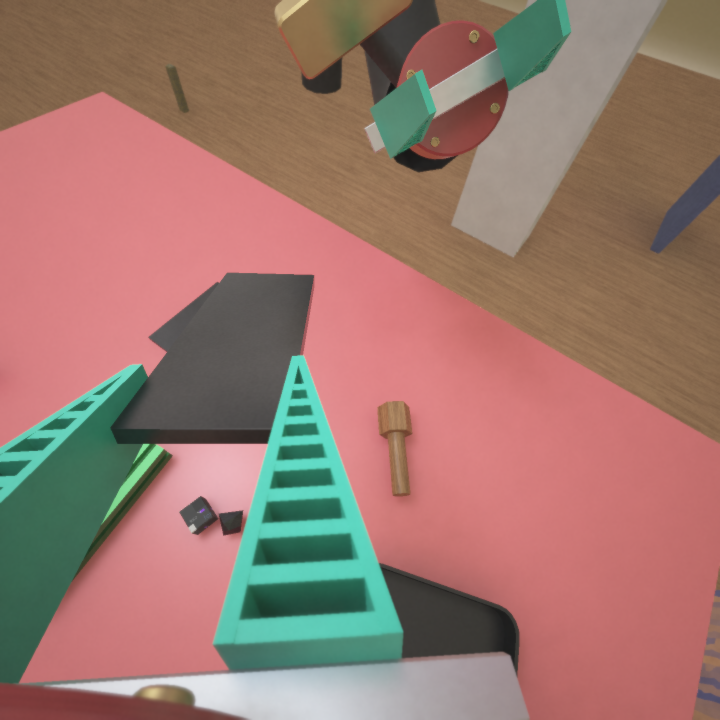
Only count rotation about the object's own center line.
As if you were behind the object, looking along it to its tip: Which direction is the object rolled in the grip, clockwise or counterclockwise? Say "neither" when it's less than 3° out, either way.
clockwise
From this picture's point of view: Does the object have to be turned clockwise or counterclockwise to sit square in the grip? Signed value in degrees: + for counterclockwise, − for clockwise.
5
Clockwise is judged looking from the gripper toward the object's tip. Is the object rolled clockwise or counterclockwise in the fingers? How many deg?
clockwise, 5°
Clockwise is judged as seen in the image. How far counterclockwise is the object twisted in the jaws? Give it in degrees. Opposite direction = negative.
-5
